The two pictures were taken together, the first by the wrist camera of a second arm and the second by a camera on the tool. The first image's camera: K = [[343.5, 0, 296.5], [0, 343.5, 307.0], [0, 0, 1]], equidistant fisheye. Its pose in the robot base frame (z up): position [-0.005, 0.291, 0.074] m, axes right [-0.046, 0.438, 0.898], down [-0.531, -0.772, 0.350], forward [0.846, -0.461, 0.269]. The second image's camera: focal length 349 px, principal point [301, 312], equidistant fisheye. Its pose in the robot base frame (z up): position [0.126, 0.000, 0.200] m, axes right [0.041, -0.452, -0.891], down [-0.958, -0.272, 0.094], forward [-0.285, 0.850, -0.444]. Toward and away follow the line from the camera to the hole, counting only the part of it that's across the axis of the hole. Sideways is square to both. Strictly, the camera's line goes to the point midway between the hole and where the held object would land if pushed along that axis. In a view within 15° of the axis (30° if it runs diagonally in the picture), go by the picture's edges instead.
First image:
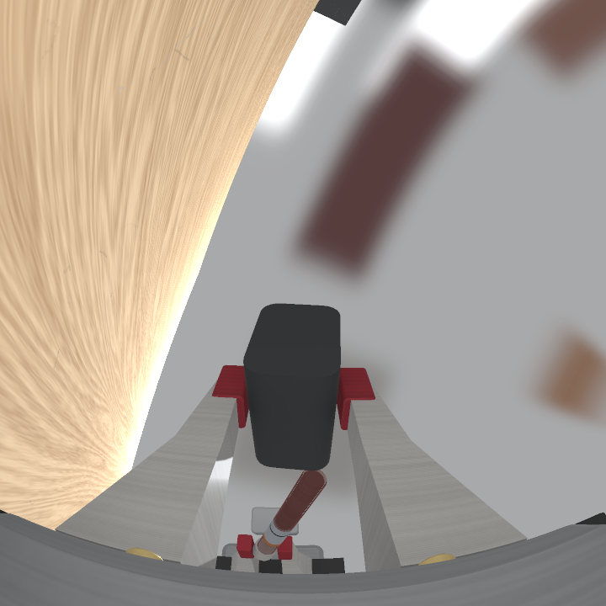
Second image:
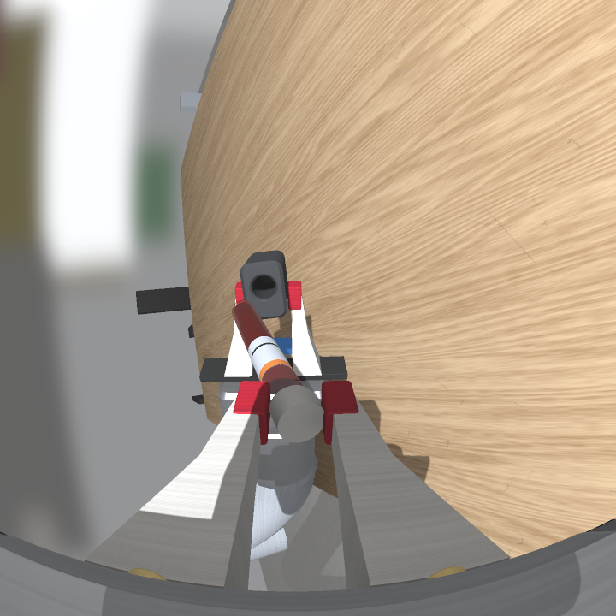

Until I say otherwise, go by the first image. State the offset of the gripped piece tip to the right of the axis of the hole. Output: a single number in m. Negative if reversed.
+0.0088

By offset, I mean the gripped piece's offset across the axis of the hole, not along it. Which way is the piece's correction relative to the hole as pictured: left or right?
Left

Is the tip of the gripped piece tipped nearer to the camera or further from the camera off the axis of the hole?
further

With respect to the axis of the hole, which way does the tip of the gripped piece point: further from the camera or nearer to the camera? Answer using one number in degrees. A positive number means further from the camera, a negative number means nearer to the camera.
+3

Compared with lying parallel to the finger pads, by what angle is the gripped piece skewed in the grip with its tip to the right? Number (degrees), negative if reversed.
+18

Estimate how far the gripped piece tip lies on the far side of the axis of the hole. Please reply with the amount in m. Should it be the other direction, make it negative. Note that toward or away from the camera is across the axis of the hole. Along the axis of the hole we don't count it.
-0.0036

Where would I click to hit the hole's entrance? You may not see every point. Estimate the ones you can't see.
[295, 427]

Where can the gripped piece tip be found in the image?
[314, 477]

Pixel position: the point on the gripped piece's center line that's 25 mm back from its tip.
[297, 502]

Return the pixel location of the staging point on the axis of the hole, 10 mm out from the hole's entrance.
[295, 442]

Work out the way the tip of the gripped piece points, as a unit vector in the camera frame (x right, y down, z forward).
[0.31, -0.84, -0.45]

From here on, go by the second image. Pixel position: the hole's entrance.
[263, 288]

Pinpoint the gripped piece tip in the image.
[242, 310]

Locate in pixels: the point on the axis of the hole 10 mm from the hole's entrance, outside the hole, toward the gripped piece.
[262, 292]

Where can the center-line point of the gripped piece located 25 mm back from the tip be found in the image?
[251, 327]

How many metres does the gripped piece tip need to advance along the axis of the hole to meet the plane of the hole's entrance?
0.0315 m

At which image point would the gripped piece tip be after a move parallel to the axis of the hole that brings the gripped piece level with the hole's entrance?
[250, 294]

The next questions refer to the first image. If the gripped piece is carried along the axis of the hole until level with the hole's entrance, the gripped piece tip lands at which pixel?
[318, 435]
